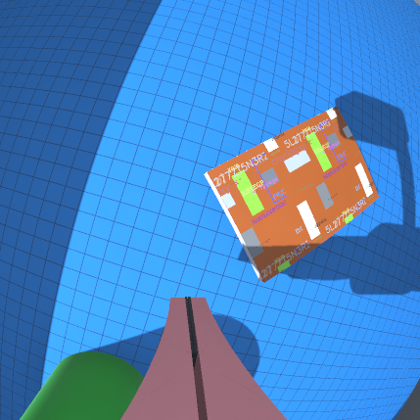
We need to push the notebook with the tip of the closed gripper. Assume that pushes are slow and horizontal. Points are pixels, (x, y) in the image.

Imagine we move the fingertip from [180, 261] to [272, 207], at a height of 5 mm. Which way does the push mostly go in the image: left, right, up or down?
right

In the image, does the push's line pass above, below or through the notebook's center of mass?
Through it

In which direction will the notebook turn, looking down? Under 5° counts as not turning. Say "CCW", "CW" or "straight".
straight
